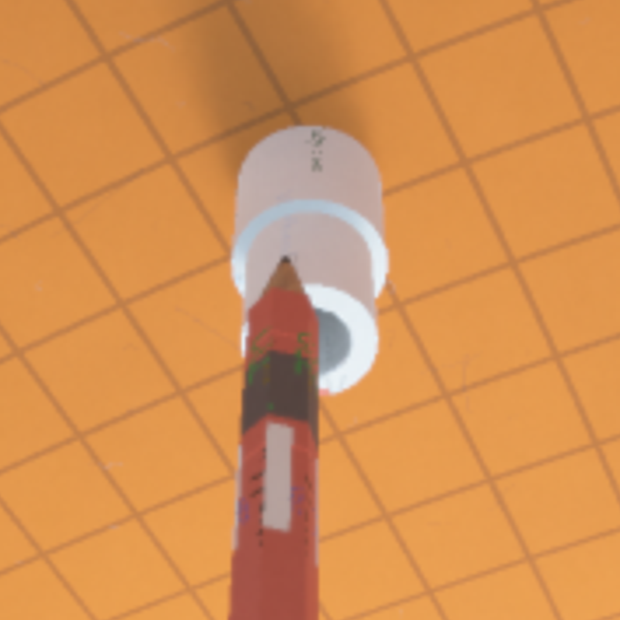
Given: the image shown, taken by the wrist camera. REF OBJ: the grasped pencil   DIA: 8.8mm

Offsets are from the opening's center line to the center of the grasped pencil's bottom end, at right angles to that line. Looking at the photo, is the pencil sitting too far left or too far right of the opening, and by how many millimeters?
Too far left, 3.2 mm
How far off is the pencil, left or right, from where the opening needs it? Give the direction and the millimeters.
3.2 mm left
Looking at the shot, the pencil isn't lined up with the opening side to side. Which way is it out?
Left
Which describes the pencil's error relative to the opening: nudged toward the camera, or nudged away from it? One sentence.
It's nudged toward the camera.
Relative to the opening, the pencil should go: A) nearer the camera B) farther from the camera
B
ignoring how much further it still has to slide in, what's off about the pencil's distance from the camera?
it's too close
